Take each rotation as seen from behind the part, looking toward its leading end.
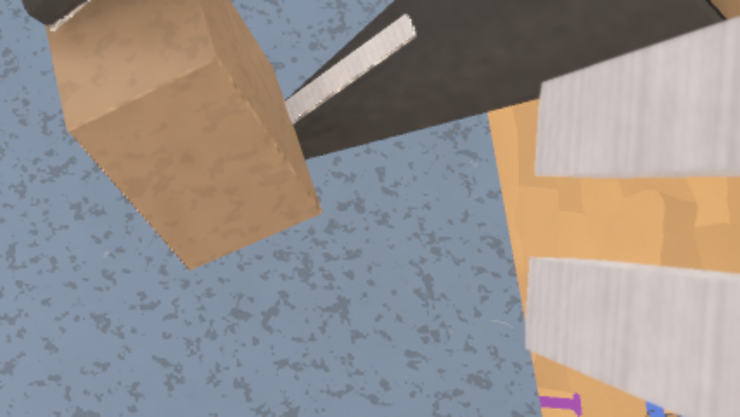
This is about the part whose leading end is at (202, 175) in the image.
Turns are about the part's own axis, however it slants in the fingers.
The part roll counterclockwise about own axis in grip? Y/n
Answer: Yes
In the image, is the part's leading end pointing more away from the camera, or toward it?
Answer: Toward
